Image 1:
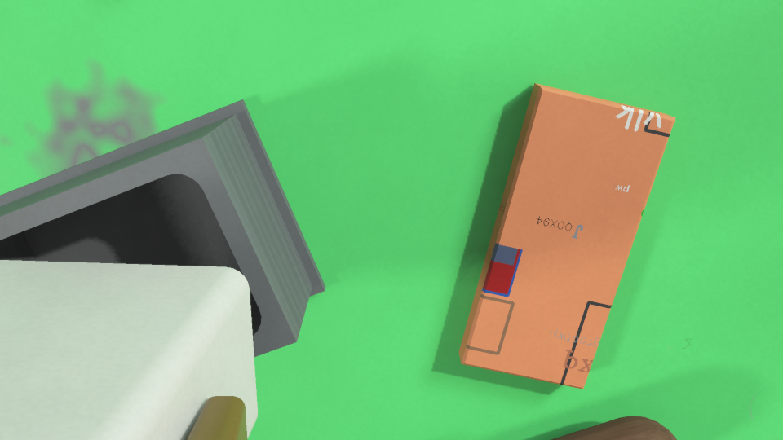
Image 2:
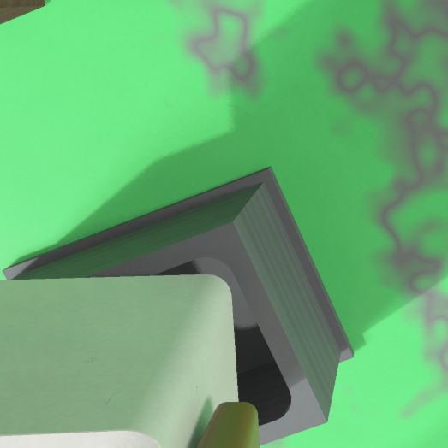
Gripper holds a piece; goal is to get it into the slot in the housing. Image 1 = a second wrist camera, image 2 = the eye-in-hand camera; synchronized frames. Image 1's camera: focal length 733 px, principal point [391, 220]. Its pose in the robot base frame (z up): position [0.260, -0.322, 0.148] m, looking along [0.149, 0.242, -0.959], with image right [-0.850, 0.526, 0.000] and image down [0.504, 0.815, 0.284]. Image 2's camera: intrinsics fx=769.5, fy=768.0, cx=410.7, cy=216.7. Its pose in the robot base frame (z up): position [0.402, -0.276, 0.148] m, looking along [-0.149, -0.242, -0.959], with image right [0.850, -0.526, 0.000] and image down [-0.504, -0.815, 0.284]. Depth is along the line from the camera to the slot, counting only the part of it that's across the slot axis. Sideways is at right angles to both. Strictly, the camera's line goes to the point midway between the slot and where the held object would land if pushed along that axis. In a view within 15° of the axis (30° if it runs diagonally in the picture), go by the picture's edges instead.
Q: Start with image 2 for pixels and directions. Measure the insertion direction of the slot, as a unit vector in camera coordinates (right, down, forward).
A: [0.00, -0.28, 0.96]
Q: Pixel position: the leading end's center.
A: [92, 366]
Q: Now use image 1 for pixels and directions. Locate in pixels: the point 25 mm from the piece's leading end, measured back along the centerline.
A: [40, 434]
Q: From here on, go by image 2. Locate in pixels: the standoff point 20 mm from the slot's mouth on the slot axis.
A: [88, 445]
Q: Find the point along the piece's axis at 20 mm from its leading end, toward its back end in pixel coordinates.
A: [45, 431]
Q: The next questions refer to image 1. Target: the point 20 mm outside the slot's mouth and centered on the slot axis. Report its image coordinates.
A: [57, 349]
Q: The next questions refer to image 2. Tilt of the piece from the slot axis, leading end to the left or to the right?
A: Left
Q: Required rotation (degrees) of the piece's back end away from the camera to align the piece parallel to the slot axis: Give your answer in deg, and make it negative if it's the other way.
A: 4
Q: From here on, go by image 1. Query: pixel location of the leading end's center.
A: [120, 346]
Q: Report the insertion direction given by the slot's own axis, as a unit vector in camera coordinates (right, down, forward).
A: [0.00, -0.28, 0.96]
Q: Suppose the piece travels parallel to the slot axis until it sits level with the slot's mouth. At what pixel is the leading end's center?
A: [134, 329]
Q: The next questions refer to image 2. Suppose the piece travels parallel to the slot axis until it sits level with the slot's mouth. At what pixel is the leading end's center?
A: [108, 347]
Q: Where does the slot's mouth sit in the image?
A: [135, 378]
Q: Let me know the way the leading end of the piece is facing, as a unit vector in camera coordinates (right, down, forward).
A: [-0.09, -0.25, 0.96]
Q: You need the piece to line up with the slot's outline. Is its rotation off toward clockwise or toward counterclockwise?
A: It's off toward clockwise.
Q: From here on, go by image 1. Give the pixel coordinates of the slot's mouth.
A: [107, 297]
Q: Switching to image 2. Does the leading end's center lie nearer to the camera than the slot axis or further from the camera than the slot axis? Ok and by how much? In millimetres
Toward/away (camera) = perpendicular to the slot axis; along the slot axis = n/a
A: Nearer, 2.1 mm
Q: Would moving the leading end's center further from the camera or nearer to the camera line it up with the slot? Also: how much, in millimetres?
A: Further, 2.1 mm
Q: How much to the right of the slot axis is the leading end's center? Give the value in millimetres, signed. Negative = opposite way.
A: -6.9
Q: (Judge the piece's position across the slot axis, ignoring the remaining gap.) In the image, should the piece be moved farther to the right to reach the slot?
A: Yes
